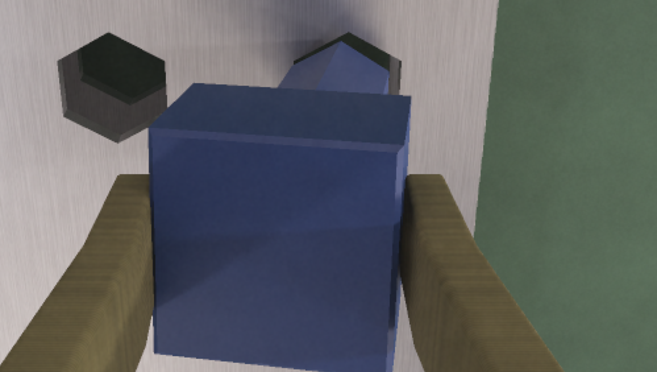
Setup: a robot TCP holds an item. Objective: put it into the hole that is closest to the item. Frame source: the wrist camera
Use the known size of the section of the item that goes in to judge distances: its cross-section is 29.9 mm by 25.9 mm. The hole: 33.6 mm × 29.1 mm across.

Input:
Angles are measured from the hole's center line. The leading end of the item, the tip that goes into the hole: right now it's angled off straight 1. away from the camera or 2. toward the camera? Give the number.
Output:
1
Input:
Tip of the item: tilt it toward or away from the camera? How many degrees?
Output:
Toward, 11°
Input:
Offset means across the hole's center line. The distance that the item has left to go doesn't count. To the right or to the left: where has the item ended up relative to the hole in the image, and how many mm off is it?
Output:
To the left, 2 mm
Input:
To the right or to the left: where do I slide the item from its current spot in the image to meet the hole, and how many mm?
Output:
To the right, 2 mm
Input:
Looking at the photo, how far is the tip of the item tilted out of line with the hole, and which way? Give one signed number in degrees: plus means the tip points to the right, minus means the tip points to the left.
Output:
8°
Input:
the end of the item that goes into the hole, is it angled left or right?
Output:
right
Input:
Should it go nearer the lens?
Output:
No
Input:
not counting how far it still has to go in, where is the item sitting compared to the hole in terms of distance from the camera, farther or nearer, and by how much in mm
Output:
nearer, 1 mm
